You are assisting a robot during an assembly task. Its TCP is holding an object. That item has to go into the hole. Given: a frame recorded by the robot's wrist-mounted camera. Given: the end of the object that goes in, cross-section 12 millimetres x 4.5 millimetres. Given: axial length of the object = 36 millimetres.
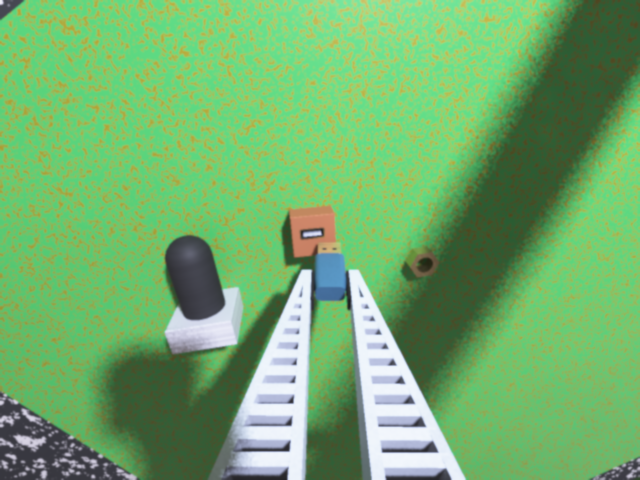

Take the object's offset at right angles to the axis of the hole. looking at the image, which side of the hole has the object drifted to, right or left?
right
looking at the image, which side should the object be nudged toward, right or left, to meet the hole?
left
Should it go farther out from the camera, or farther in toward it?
Farther in toward the camera, 8.3 mm.
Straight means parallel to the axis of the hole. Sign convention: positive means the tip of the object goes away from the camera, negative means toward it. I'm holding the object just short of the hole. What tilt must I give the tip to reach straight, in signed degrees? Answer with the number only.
11.4
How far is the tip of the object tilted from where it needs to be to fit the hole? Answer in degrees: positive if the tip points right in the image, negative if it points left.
+10.0°
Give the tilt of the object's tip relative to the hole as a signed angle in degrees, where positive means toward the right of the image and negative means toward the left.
+10.0°
